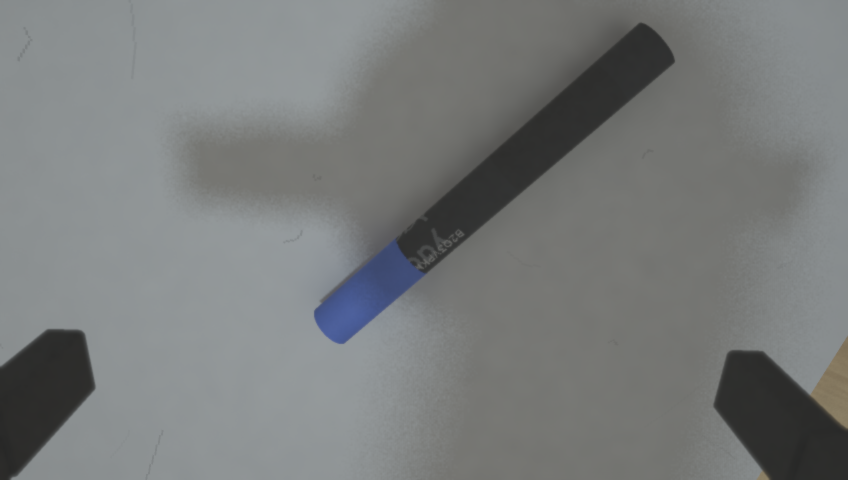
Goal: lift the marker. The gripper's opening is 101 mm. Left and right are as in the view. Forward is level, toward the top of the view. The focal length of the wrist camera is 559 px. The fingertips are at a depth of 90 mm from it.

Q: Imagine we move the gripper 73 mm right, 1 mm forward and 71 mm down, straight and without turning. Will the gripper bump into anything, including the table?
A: No.

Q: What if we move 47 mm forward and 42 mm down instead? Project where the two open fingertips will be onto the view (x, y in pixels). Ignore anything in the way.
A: (156, 39) and (659, 60)

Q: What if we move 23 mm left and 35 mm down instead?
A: (76, 270) and (537, 285)
